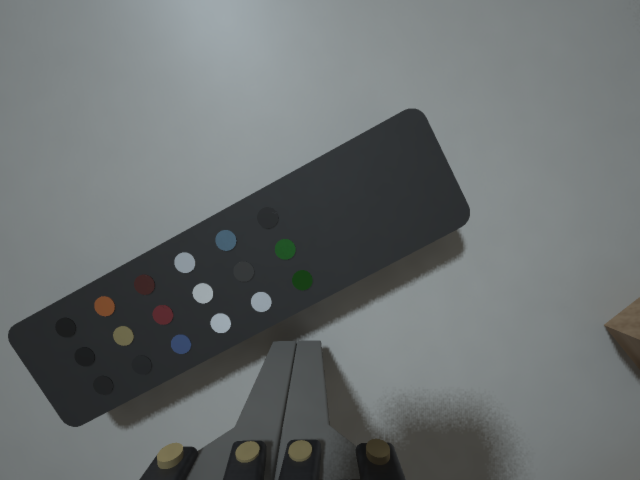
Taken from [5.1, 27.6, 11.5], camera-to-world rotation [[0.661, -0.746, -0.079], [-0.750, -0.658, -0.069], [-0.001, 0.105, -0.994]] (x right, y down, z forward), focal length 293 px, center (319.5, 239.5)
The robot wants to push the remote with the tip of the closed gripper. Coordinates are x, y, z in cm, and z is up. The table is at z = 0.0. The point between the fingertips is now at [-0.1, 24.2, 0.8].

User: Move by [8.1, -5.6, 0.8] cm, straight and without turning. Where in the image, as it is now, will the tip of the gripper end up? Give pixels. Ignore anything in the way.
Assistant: [571, 316]

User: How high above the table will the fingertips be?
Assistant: 1.6 cm

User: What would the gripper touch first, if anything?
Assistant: Nothing
